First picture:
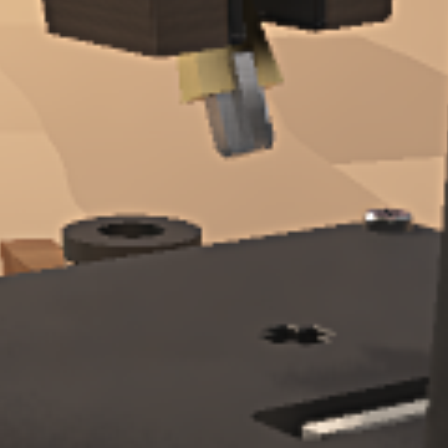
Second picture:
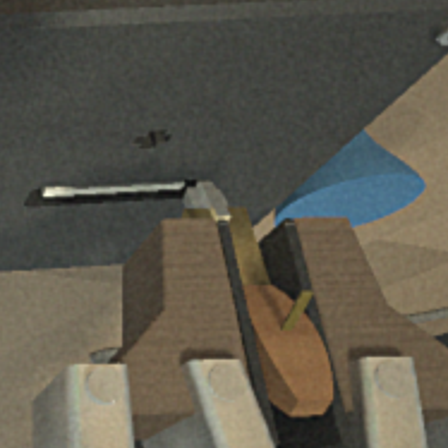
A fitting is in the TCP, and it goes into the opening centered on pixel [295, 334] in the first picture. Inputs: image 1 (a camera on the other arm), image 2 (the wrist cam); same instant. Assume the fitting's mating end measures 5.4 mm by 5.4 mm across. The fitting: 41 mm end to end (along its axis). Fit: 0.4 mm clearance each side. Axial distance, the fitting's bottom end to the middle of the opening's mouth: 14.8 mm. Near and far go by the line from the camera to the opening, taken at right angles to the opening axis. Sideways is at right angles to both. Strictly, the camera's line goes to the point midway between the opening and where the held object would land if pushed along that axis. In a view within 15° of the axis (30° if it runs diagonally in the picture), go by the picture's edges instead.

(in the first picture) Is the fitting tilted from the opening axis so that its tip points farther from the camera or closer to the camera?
Closer
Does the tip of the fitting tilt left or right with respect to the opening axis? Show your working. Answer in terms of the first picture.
Tip at (247, 153)
10 mm back along its center line: (222, 46)
If it were straight, that would be at (249, 43)
The difference has a component of 28.3 px left
At about 11.12 px/mm, that's 28.3 / 11.12 = 2.5 mm
Its back end leans asin(2.5 / 10) = 14° that way, so its tip points right
Final answer: Right
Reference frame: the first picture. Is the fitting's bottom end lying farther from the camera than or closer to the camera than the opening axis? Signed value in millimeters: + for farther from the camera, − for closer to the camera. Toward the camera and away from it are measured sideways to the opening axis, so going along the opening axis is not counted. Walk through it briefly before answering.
The first picture: tip at (247, 153), opening at (295, 334)
The second picture: tip at (199, 191), opening at (152, 140)
Let g be the gap along the axis, d the offset away from the first picture's camera, and s the offset to the right in the first picture
s ≈ -4.6 mm
In the first picture it looks 16.3 mm out along the axis: 0.96 g + 0.27 d = 16.3
In the second picture it looks 4.8 mm across the axis (right is positive): 0.9 d + 0.43 s = 4.8
Solving: g = 14.9 mm, d = 7.5 mm
Final answer: 7.5
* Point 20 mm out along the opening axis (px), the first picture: (300, 111)
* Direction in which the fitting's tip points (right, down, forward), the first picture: [0.23, 0.97, -0.04]
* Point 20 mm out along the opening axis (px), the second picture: (179, 243)
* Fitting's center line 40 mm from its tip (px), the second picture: (308, 404)
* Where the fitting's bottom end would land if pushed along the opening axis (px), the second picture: (176, 112)
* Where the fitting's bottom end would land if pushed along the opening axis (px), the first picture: (245, 311)
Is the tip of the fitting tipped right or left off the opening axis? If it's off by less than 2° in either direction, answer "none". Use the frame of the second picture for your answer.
Left
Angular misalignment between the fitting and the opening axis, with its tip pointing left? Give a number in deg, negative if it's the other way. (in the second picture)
7
